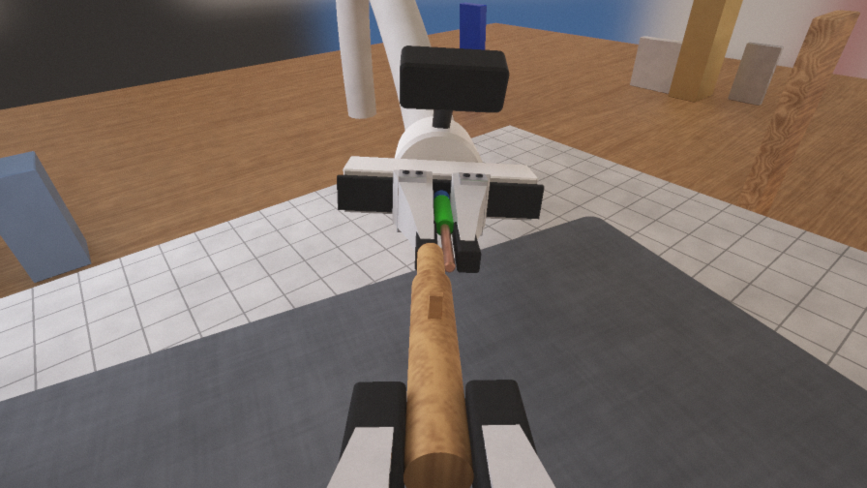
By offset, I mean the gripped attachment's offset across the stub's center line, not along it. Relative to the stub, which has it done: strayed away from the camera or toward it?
toward

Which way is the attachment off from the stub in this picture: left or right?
left
